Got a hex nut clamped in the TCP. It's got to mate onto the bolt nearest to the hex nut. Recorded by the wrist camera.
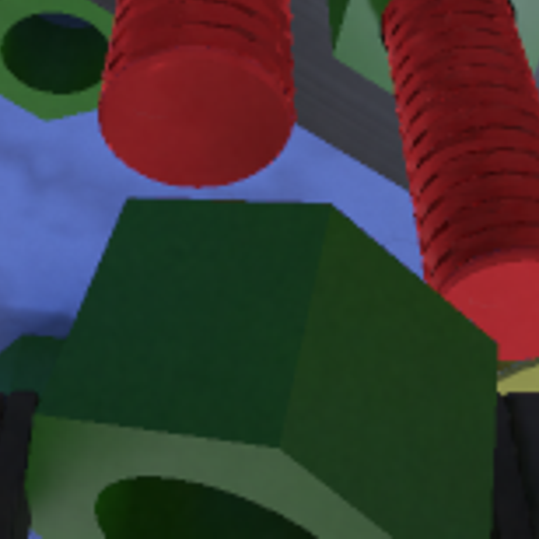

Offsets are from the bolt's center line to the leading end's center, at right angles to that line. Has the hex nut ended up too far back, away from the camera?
Yes
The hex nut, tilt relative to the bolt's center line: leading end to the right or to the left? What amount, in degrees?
15.5 degrees right
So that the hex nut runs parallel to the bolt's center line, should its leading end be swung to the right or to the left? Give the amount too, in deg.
15.5 degrees left
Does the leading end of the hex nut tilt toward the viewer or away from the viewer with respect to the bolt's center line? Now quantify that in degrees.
2.1 degrees toward
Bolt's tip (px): (195, 126)
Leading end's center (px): (285, 321)
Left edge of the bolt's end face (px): (102, 124)
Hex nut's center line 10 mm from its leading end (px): (246, 489)
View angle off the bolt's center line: 50.6 degrees
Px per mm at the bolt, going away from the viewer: 8.9
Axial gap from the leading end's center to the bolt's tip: 11.3 mm
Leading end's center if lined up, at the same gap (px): (185, 268)
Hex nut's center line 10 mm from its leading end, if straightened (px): (290, 493)
